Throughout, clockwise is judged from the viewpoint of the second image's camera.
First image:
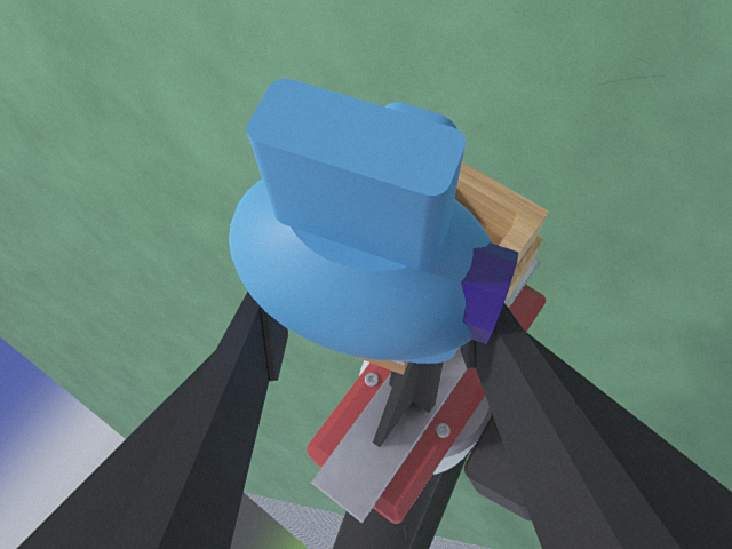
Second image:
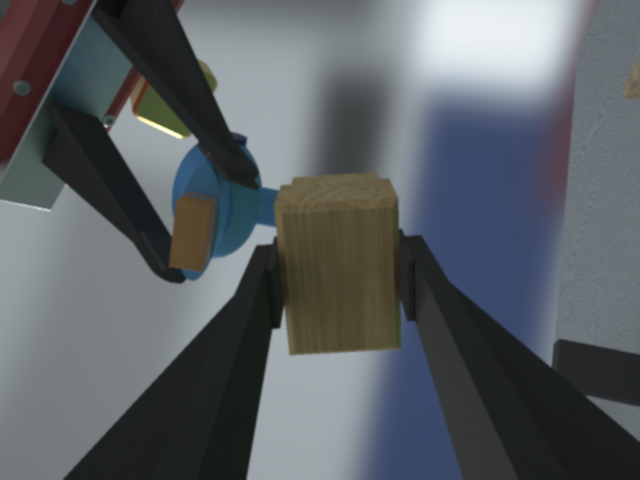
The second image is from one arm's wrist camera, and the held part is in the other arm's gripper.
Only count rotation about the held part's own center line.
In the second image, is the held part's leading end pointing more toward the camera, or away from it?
toward
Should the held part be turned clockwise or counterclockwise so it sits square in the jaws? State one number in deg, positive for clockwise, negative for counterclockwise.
24.5
